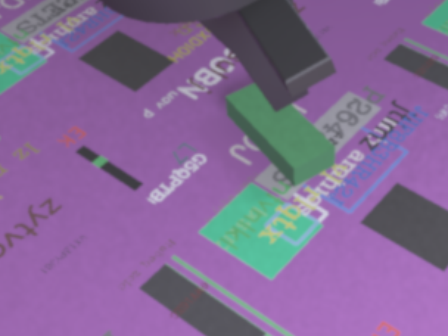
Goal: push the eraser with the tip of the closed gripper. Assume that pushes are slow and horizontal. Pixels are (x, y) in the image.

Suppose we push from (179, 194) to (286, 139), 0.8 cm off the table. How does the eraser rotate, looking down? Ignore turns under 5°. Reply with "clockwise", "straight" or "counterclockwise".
counterclockwise
